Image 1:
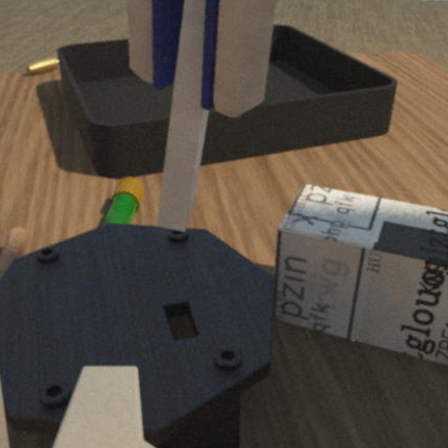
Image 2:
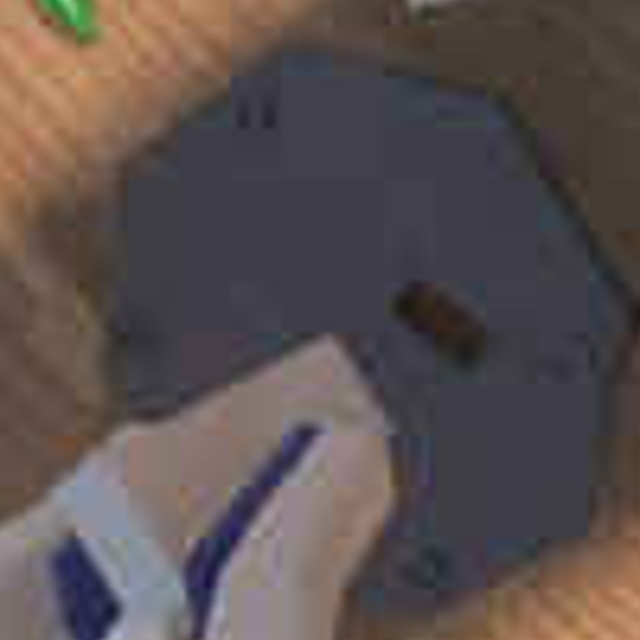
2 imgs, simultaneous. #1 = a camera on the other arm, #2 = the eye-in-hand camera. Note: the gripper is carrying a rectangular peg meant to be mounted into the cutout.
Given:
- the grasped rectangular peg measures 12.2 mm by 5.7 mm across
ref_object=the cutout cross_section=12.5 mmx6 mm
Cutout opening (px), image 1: [180, 319]
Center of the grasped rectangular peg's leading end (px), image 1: [176, 213]
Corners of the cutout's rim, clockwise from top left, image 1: [163, 305], [187, 300], [199, 334], [173, 339]
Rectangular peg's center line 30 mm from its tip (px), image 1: [196, 73]
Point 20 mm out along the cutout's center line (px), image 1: [177, 250]
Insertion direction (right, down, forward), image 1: [0.01, 0.84, 0.55]
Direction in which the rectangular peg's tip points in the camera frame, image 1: [-0.15, 0.83, 0.54]
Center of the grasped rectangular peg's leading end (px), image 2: [342, 396]
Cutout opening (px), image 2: [440, 325]
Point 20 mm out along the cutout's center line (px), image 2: [376, 371]
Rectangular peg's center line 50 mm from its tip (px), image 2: [146, 524]
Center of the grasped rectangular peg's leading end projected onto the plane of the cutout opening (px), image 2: [441, 324]
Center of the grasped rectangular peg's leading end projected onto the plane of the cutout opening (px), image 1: [181, 319]
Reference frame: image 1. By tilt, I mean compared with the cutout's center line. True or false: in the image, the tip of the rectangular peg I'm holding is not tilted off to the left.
False
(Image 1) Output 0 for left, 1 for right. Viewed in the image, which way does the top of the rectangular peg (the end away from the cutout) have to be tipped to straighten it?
0
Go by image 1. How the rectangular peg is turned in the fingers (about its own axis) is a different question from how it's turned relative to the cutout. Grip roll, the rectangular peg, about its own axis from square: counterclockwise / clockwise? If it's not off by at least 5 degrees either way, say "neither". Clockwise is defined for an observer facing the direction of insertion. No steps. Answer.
Counterclockwise
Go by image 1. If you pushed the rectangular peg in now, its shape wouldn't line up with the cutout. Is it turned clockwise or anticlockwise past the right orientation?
It's turned clockwise past it.
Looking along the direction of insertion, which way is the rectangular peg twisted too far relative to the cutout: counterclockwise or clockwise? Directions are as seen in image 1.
clockwise
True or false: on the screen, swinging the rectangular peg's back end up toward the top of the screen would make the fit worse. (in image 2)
True
